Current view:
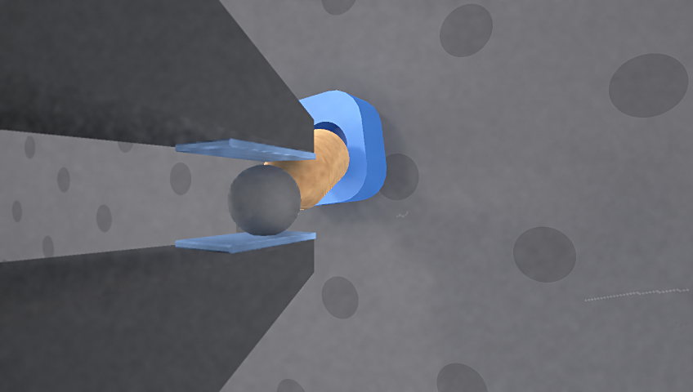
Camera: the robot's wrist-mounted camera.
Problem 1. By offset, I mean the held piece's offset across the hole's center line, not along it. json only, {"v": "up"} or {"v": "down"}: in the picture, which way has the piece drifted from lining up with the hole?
{"v": "down"}

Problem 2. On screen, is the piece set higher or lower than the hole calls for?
lower

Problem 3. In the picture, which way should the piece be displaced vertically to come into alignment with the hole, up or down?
Up

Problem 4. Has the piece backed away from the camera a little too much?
No

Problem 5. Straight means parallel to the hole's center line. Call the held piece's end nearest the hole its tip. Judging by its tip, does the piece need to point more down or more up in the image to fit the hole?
down

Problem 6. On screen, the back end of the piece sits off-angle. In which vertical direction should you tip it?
Up

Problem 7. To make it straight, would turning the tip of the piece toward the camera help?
Yes

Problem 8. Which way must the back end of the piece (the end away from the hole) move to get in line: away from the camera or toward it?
Away from the camera

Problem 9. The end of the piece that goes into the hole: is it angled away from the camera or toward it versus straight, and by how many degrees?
Away from the camera, 15°
